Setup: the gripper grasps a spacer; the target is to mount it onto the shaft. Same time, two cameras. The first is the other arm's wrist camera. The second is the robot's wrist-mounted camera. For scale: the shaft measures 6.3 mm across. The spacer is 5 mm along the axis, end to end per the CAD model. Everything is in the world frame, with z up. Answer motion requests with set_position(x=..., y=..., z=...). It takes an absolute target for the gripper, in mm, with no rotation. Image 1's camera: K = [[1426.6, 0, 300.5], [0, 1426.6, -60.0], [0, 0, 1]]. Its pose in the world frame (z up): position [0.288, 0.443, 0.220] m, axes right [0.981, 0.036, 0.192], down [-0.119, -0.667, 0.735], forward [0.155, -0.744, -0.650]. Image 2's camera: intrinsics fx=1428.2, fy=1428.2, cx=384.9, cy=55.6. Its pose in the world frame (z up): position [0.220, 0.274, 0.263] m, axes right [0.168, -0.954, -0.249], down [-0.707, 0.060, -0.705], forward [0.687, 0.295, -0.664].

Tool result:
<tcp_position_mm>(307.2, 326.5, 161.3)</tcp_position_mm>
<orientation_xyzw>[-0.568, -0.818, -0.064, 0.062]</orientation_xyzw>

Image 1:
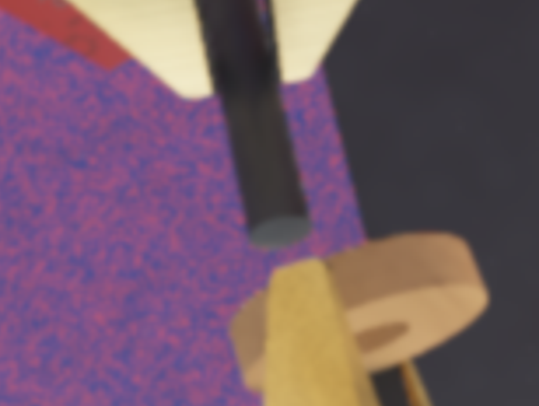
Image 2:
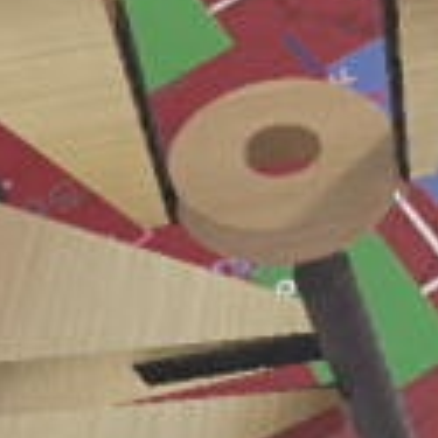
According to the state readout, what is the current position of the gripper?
(307.2, 326.5, 161.3)

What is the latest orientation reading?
[-0.568, -0.818, -0.064, 0.062]
